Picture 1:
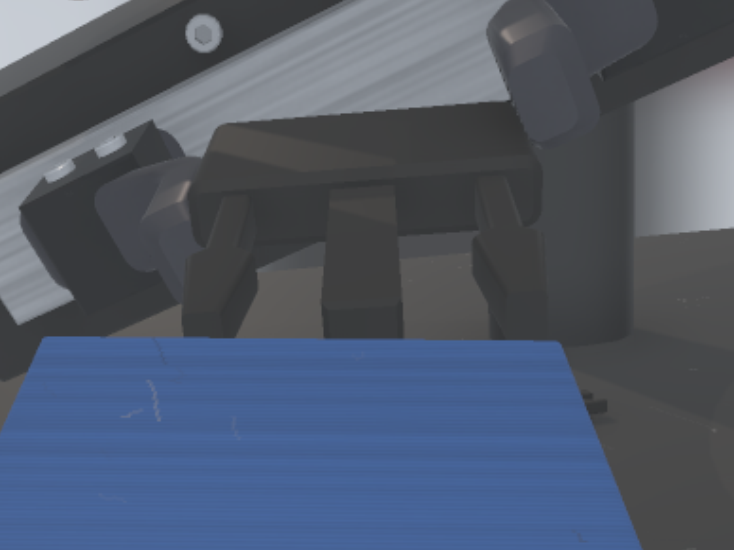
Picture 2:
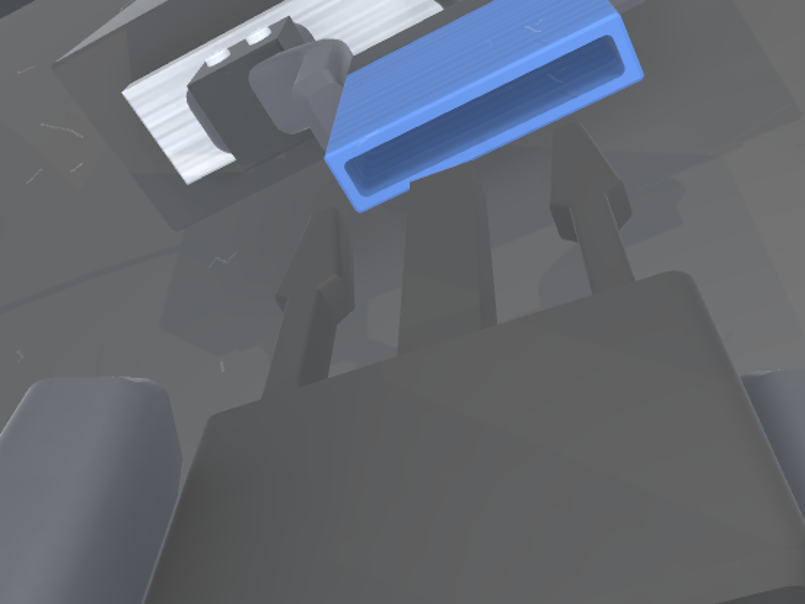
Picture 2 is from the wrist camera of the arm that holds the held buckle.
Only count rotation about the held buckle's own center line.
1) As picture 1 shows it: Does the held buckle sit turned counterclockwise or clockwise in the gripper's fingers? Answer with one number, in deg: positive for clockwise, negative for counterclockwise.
21
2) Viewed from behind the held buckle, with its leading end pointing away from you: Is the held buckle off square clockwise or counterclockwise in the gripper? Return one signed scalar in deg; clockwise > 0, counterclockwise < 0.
-21
